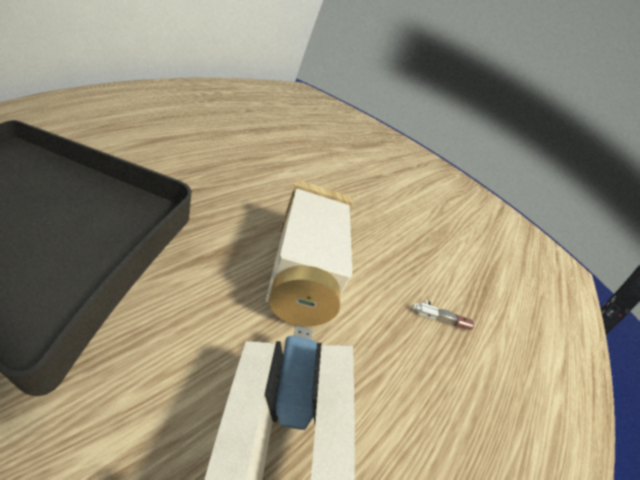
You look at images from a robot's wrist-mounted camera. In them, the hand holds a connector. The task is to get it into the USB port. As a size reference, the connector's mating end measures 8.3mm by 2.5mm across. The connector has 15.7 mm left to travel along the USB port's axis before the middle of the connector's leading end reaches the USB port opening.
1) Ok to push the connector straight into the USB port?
Yes. It's lined up and straight, so push it straight in.
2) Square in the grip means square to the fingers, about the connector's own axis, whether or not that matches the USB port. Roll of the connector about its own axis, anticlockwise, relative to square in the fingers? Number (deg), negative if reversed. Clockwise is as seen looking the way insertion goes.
-20
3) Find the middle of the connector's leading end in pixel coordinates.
x=303, y=328
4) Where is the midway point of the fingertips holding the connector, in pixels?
x=300, y=357
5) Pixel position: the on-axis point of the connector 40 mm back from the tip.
x=295, y=409
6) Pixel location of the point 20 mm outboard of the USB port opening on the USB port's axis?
x=302, y=336
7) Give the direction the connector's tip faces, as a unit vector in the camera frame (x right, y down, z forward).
[0.05, -0.60, 0.80]
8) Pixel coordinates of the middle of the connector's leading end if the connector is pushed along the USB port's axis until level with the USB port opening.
x=306, y=303
